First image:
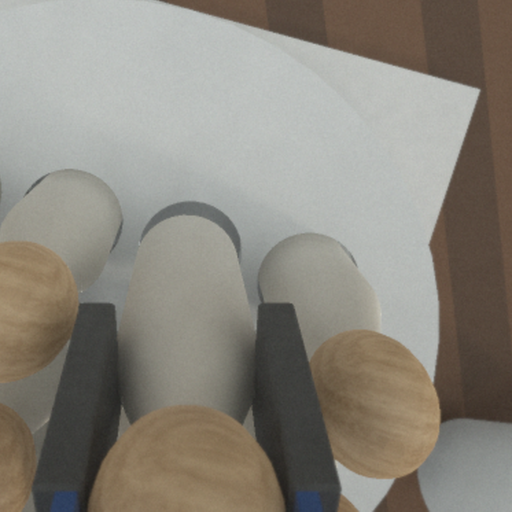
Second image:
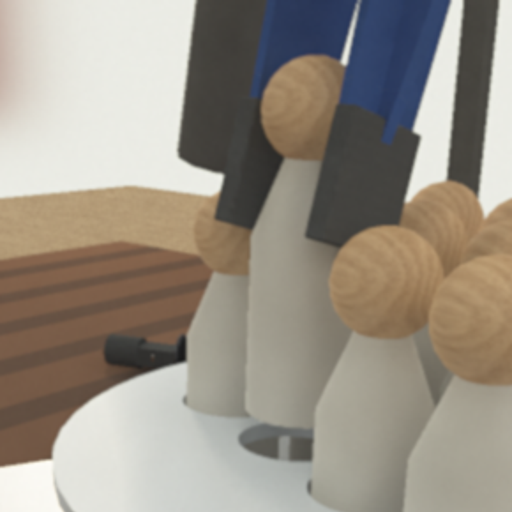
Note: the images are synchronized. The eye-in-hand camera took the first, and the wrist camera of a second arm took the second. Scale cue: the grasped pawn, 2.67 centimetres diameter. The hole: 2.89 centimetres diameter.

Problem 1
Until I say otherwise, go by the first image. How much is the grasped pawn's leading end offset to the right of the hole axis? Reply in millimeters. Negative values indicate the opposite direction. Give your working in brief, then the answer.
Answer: Leading end at (186, 263), hole at (190, 251)
Gap along the axis ≈ 8.2 mm
Pushed straight in, it lands at (186, 251)
Its miss has a component of 3.5 px to the left
Scale that way ≈ 3.59 px/mm
Offset = 3.5 / 3.59 = 1.0 mm
So: -1.0
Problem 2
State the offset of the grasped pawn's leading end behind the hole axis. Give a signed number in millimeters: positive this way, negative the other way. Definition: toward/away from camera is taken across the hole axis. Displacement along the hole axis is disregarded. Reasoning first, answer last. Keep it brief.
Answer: The first image: leading end at (186, 263), hole at (190, 251)
The second image: leading end at (298, 411), hole at (294, 440)
Let g be the gap along the axis, d the offset away from the first image's camera, and s the offset to the right in the first image
s ≈ -1.0 mm
In the first image it looks 3.1 mm out along the axis: 0.39 g + 0.92 d + 0.01 s = 3.1
In the second image it looks 7.4 mm out along the axis: 0.94 g + 0.26 d + 0.24 s = 7.4
Solving: g = 8.1 mm, d = -0.1 mm
So: -0.1
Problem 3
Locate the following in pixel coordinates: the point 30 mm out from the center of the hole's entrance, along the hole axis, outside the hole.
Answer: (191, 306)
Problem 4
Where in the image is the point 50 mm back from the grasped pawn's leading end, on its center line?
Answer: (186, 395)
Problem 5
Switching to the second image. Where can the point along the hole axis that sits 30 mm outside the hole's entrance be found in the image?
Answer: (300, 325)
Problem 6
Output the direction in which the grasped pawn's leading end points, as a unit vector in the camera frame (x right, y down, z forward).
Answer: [-0.04, 0.94, 0.34]
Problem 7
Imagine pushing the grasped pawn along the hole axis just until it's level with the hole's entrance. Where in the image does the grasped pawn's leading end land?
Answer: (296, 441)
